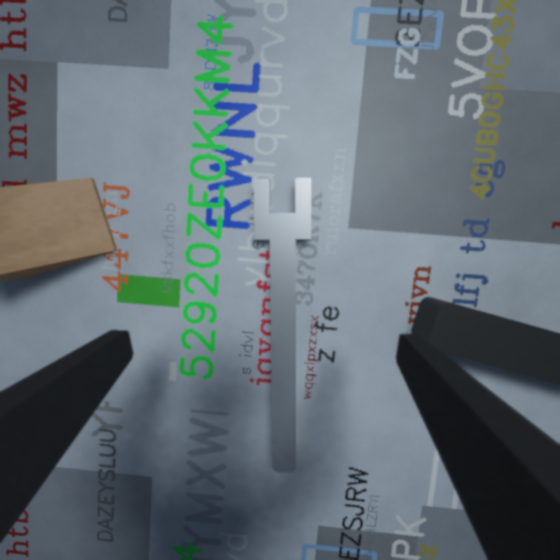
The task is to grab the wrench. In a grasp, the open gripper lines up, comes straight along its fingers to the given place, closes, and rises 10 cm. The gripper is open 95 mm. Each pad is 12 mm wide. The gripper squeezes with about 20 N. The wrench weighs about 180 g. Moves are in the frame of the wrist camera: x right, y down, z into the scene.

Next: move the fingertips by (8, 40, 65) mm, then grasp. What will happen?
It's held firmly, and lifts cleanly.

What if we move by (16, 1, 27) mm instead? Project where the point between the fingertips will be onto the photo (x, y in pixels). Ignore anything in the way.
(301, 332)

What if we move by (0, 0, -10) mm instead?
(259, 351)

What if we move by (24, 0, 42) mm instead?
(315, 325)

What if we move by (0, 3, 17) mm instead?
(264, 341)

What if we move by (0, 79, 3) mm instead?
(262, 556)

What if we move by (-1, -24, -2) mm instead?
(259, 276)

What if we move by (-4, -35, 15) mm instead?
(253, 250)
